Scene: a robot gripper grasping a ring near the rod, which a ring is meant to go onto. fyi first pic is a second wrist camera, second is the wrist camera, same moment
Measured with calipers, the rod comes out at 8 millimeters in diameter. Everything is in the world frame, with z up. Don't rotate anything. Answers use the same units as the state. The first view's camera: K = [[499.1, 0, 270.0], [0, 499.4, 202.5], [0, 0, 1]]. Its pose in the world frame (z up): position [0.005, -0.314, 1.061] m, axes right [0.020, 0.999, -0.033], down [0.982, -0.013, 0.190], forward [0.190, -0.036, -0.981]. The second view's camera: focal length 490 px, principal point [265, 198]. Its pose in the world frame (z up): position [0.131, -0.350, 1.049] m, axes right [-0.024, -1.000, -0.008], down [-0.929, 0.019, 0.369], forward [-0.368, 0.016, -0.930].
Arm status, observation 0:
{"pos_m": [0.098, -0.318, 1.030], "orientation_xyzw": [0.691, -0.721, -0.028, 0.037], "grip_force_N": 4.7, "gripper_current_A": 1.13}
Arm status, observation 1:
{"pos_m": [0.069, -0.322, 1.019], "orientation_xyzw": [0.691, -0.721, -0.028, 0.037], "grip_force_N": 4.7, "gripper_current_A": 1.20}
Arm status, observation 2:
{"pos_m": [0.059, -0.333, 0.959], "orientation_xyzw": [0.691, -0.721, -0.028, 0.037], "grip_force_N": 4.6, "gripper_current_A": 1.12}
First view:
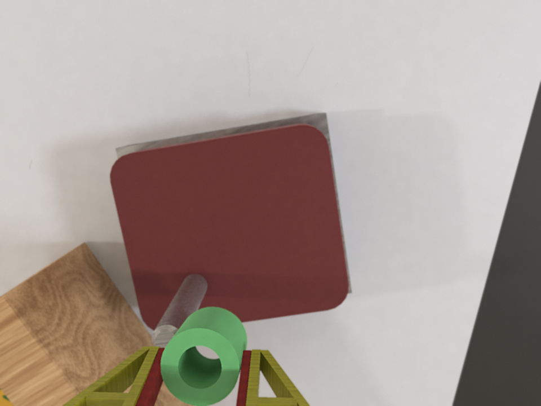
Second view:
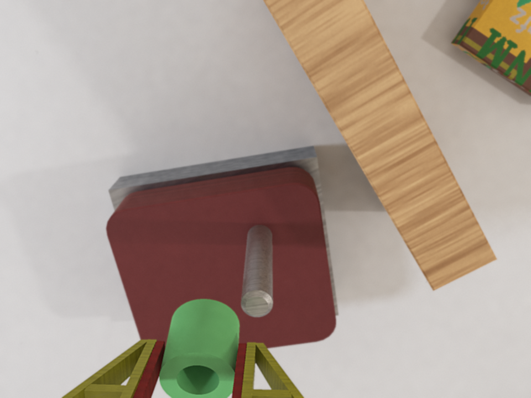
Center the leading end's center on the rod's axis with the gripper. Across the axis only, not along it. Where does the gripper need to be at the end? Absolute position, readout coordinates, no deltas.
[0.061, -0.345, 0.959]
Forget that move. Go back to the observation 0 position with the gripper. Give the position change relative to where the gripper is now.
[0.039, 0.015, 0.071]
